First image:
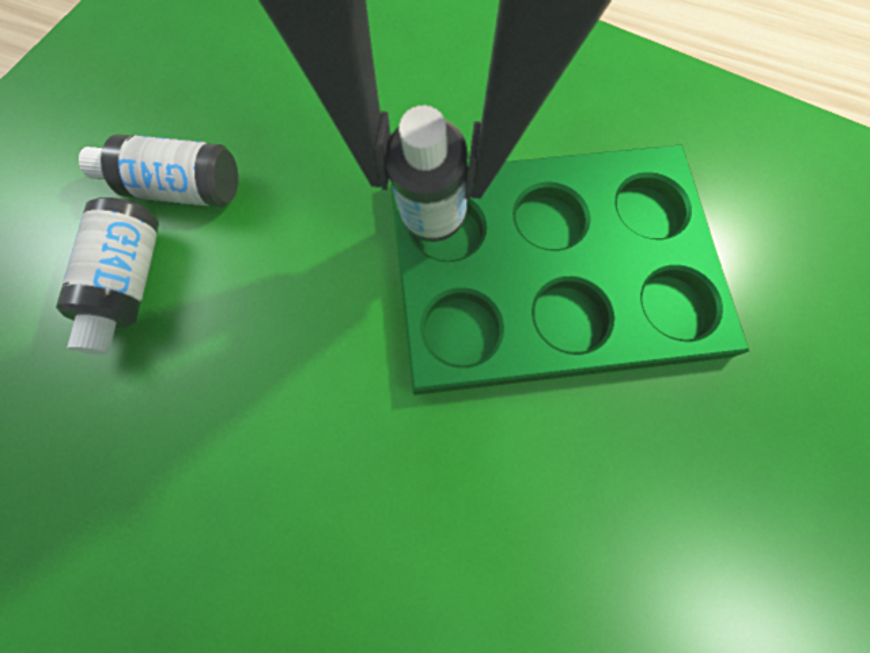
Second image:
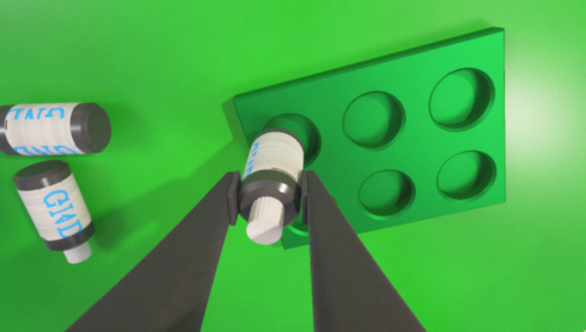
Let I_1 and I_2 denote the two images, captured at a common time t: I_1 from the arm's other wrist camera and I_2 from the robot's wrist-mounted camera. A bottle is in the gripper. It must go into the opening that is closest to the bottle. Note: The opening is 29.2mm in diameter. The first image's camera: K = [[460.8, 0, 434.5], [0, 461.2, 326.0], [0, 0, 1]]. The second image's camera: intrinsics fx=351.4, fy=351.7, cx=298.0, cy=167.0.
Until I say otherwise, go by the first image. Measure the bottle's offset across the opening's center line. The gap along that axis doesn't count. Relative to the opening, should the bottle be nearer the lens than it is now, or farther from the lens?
Nearer
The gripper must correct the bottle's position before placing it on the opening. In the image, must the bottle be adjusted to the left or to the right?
To the right
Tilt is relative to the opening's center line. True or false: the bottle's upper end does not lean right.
true
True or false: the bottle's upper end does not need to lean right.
false
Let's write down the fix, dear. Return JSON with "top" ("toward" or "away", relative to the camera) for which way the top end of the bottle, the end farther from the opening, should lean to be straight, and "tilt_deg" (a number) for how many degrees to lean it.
{"top": "away", "tilt_deg": 8}
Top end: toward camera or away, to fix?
away
